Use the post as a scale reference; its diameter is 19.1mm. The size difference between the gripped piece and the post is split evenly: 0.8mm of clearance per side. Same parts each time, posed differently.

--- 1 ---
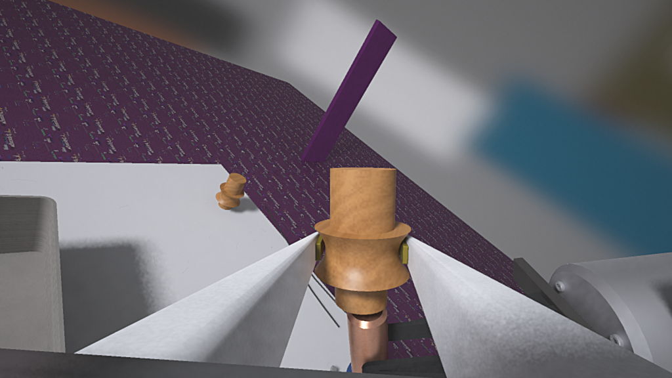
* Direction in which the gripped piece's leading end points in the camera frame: [-0.01, 0.99, 0.10]
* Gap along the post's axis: 4.6 mm

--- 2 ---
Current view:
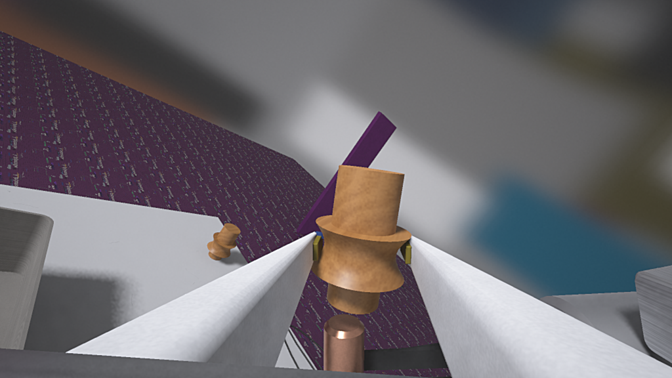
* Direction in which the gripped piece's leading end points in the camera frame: [-0.13, 0.99, 0.11]
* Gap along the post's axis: 10.9 mm

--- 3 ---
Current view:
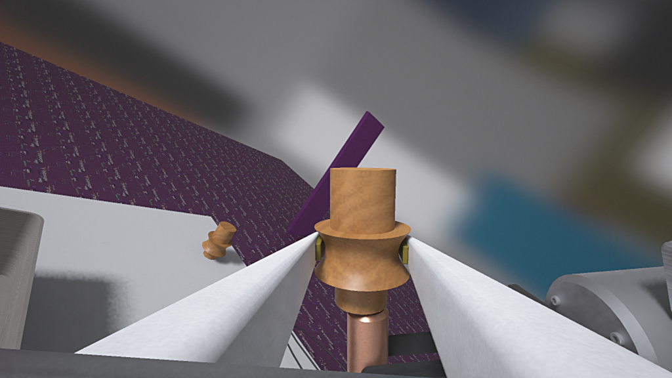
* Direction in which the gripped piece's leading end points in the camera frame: [-0.01, 0.99, 0.10]
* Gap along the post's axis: 1.8 mm

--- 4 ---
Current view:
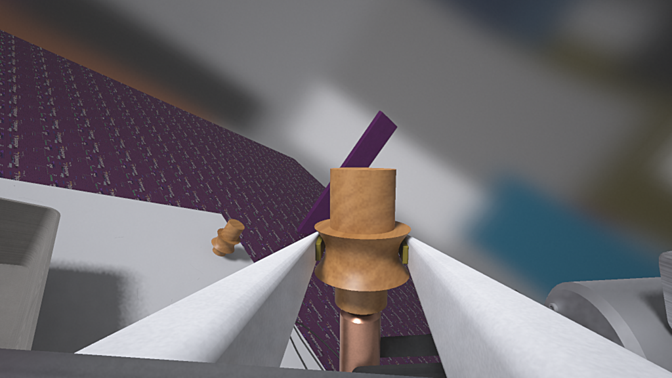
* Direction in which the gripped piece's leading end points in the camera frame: [-0.01, 0.99, 0.10]
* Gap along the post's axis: 3.4 mm

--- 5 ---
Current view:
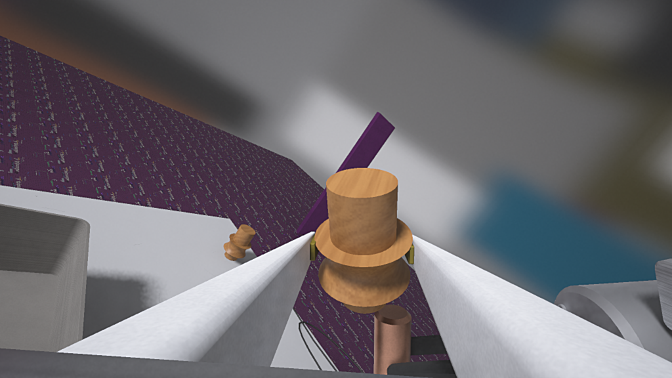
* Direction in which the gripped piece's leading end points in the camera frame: [0.06, 0.90, 0.43]
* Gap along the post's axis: 13.1 mm
